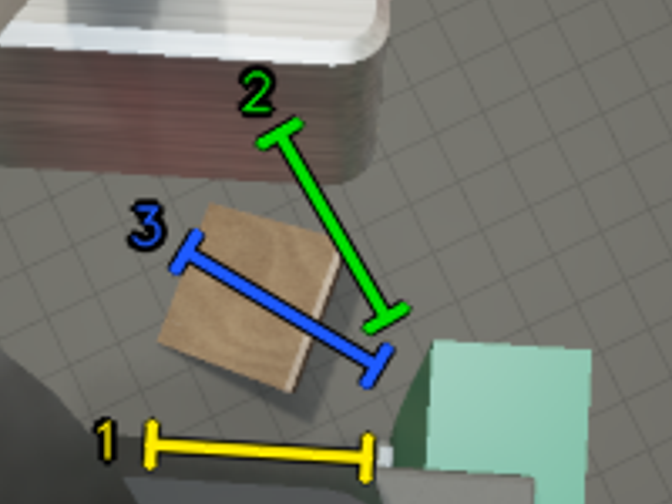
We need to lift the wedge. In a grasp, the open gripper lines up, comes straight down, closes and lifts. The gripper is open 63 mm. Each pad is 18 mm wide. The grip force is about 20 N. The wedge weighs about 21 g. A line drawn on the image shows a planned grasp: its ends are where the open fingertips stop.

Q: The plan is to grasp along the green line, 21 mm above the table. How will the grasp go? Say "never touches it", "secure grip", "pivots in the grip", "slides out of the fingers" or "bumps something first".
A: slides out of the fingers
